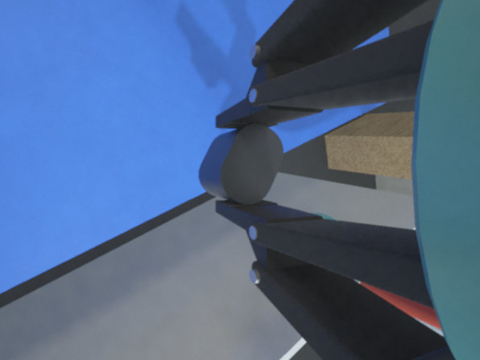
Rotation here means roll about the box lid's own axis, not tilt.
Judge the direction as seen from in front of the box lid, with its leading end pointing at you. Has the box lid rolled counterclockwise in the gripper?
Yes

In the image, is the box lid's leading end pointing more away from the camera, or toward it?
Away
